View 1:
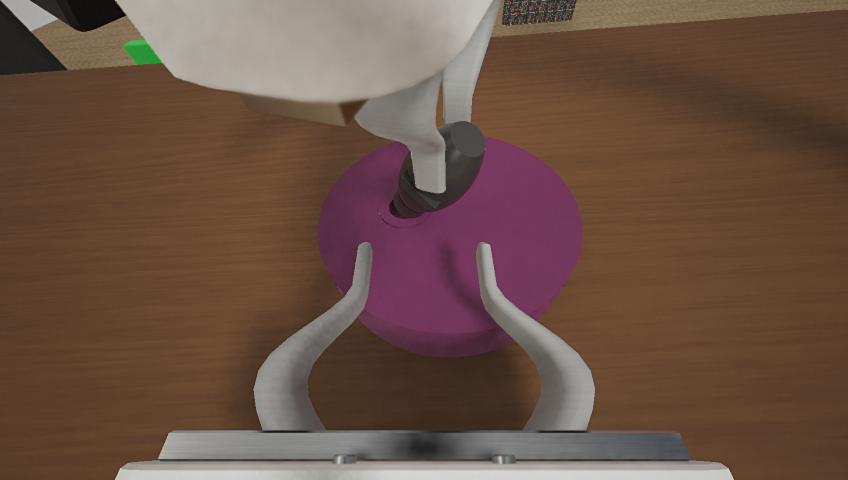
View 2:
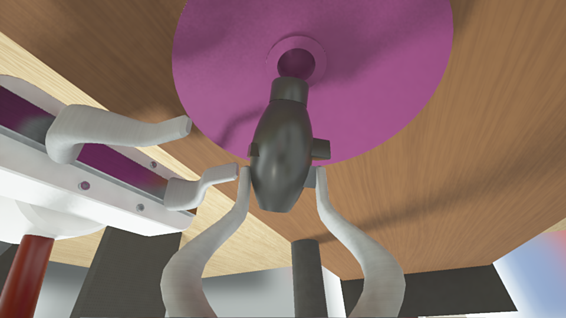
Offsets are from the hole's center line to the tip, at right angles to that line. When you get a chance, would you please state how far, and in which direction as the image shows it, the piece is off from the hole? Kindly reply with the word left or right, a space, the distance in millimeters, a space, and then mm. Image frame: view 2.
left 3.8 mm
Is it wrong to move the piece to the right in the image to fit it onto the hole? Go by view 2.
No
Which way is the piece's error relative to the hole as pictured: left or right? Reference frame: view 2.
Left
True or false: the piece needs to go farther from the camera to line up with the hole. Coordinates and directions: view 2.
False
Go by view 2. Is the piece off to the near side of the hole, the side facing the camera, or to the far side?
far
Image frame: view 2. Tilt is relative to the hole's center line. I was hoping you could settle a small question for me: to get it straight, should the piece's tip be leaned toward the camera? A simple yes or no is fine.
No
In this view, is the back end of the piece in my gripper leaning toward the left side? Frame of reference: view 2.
Yes
